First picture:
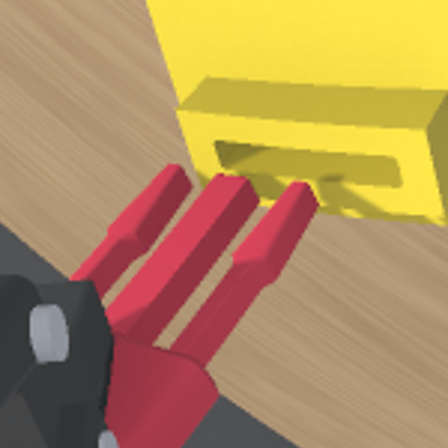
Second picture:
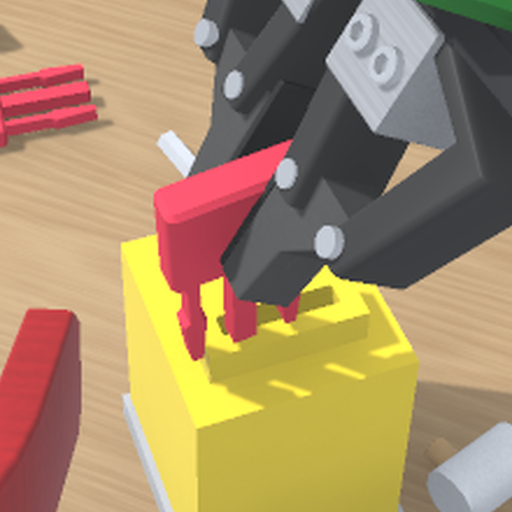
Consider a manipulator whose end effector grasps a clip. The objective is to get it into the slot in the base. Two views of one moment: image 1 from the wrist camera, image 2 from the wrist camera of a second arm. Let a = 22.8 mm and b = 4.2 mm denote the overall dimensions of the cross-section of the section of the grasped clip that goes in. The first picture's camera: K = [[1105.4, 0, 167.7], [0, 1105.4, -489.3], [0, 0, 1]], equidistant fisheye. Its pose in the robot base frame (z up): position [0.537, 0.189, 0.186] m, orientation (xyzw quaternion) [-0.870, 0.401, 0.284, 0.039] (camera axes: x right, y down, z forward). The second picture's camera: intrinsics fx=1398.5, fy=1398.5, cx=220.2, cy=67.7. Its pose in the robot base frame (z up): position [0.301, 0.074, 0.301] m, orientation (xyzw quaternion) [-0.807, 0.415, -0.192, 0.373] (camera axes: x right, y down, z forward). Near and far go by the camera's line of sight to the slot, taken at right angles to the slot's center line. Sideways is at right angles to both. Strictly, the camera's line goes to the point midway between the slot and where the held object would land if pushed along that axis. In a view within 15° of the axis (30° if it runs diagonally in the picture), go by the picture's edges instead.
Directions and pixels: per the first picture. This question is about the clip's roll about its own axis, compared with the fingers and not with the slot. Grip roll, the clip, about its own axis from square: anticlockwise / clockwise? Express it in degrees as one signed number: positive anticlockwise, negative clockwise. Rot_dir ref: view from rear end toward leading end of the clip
4

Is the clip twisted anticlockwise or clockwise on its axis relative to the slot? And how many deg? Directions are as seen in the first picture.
Anticlockwise, 4°

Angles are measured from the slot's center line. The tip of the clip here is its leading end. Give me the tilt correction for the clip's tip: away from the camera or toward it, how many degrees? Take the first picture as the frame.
Away from the camera, 9°

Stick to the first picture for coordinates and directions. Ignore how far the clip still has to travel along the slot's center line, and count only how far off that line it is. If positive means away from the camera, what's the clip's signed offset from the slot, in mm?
+8.1 mm

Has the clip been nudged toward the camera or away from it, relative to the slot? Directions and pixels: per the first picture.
Away from it

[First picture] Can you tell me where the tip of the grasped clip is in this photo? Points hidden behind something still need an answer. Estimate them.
(240, 184)

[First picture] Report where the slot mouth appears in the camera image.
(304, 164)

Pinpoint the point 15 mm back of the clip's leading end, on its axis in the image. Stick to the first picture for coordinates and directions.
(169, 276)

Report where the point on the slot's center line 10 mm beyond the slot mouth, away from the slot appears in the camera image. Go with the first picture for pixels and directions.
(262, 220)

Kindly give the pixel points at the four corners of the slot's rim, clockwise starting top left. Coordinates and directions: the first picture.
(212, 139), (396, 156), (404, 188), (222, 169)

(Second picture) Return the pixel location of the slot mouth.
(278, 309)

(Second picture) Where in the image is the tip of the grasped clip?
(240, 331)

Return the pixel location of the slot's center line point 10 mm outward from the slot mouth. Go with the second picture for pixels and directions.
(279, 273)

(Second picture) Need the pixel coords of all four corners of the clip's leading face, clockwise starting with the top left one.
(183, 343), (287, 301), (297, 319), (193, 362)

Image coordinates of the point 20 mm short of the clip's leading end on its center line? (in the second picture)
(239, 270)

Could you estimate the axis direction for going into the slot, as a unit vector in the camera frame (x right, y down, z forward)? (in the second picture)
[0.00, 0.76, 0.65]

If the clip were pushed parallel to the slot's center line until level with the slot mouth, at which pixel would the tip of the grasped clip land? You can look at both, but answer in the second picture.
(240, 335)

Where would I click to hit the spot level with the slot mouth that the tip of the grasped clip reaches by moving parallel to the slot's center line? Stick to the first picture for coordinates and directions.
(245, 178)
